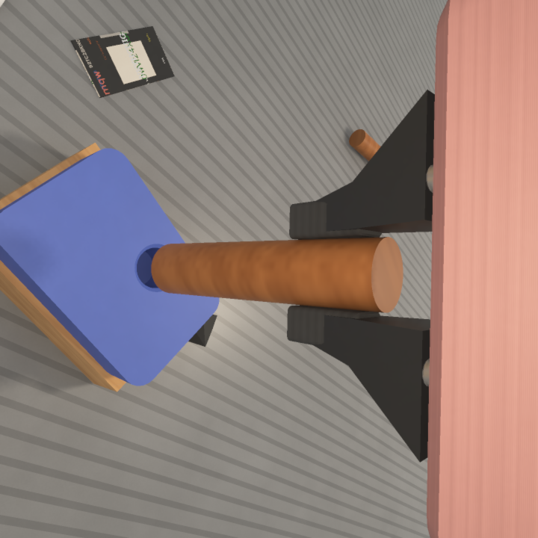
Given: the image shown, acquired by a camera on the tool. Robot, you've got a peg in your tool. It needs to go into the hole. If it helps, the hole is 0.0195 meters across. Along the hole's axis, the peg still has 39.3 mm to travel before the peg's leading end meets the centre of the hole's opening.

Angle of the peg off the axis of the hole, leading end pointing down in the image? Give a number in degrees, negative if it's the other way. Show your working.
Leading end at (172, 268)
50 mm back along its center line: (273, 271)
If it were straight, that would be at (259, 270)
The difference has a component of 1.2 px down in the image
At about 3.32 px/mm, that's 1.2 / 3.32 = 0.4 mm
Its back end leans asin(0.4 / 50) = 0° that way
=> 0
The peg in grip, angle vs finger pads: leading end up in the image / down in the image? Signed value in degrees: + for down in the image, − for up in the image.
0
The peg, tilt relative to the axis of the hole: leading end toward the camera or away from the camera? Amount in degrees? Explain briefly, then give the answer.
Leading end at (172, 268)
50 mm back along its center line: (273, 271)
If it were straight, that would be at (259, 270)
The difference has a component of 14.7 px away from the camera
At about 2.42 px/mm, that's 14.7 / 2.42 = 6.1 mm
Its back end leans asin(6.1 / 50) = 7° that way, so its leading end points toward the camera
=> Toward, 7 deg
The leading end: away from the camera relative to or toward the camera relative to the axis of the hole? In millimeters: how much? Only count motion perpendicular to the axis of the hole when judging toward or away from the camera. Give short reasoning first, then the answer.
Leading end at (172, 268), hole at (157, 267)
Gap along the axis ≈ 39.3 mm
Pushed straight in, it lands at (127, 267)
Its miss has a component of 30.2 px toward the camera
Scale that way ≈ 2.01 px/mm
Offset = 30.2 / 2.01 = 15.0 mm
=> Toward, 15.0 mm
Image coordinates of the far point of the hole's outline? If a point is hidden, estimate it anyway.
(175, 268)
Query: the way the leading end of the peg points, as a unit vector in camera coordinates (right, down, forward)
[-0.77, -0.02, 0.64]
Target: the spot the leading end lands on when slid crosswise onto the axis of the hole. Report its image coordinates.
(204, 268)
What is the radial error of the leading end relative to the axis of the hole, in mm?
15.0 mm
